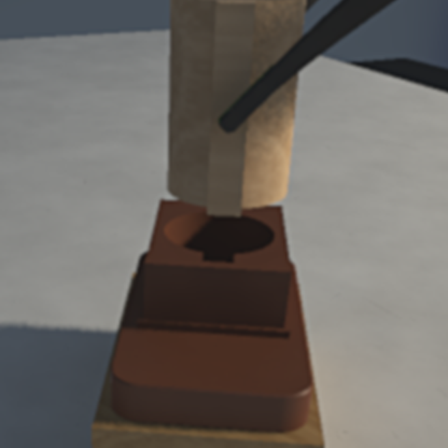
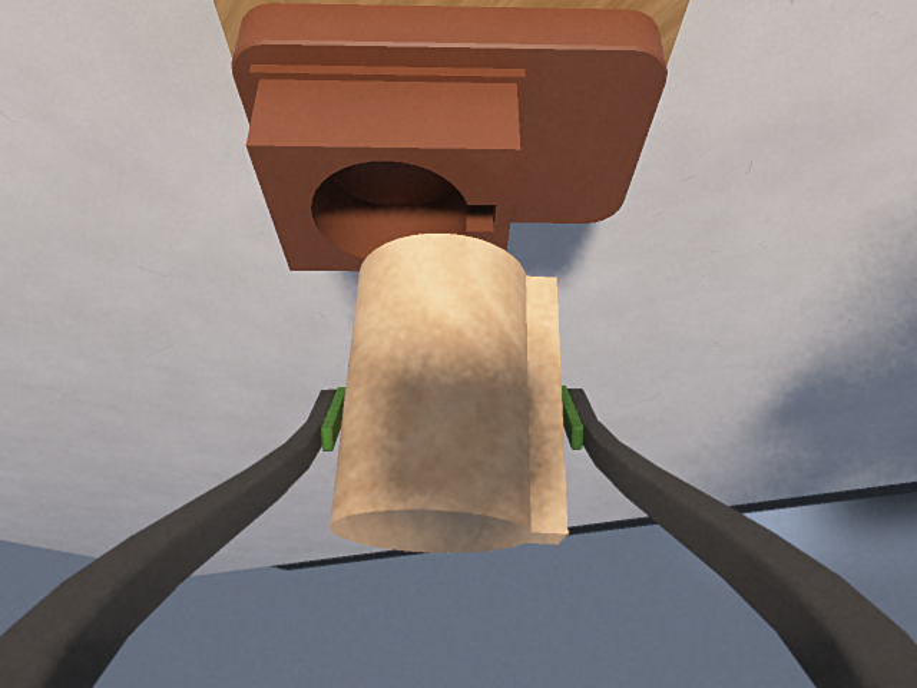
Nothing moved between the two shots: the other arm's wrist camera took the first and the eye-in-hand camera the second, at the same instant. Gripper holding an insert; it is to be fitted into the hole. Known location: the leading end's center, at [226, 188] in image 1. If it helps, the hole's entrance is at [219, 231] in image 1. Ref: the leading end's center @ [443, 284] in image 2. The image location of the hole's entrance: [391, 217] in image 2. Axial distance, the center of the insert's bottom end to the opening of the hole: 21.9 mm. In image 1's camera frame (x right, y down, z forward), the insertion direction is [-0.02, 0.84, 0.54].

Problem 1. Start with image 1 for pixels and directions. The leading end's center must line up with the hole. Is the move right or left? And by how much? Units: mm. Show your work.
Leading end at [226, 188], hole at [219, 231]
Gap along the axis ≈ 21.9 mm
Pushed straight in, it lands at [222, 246]
Its miss has a component of 3.9 px right
Scale that way ≈ 2.69 px/mm
Offset = 3.9 / 2.69 = 1.4 mm
Final answer: Left, 1.4 mm
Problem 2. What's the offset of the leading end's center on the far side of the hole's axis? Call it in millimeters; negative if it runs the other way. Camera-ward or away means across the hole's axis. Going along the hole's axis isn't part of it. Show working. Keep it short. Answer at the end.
Image 1: leading end at [226, 188], hole at [219, 231]
Image 2: leading end at [443, 284], hole at [391, 217]
Let g be the gap along the axis, d the offset away from image 1's camera, and s the offset to the right in image 1
s ≈ 1.4 mm
In image 1 it looks 14.9 mm out along the axis: 0.93 g + 0.38 d = 14.9
In image 2 it looks 13.9 mm across the axis (right is positive): -1.0 d - 0.1 s = 13.9
Solving: g = 21.8 mm, d = -14.0 mm
Final answer: -14.0
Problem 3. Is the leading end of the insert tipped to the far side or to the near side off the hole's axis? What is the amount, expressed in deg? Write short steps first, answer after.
If it were straight, the insert would be seen about 71° from end-on
It's seen about 72° from end-on
Its rear end leans 72 - 71 = 1° to the far side, so its leading end points to the near side
Final answer: Near side, 1°
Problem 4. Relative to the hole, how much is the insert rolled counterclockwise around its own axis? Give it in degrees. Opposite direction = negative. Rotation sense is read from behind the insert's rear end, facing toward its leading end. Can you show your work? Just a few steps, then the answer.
Across its leading end, its midline runs from [167, 186] to [286, 191]
Matched to the hole, that would run from [167, 186] to [286, 190]
So it's rolled about 2° clockwise
Final answer: -2
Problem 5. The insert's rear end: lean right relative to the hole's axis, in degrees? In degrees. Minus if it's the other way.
-1
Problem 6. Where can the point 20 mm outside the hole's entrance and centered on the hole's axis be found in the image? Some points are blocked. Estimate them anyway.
[223, 180]
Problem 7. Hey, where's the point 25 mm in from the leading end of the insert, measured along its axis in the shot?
[231, 115]
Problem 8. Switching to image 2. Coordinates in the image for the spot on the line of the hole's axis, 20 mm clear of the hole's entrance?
[387, 279]
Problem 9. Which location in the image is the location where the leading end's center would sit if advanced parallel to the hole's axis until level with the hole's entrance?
[444, 215]
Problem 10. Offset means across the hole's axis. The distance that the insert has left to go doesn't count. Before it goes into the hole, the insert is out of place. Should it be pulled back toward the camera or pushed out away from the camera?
Pushed out
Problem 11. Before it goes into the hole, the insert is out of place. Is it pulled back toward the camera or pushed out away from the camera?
Pulled back
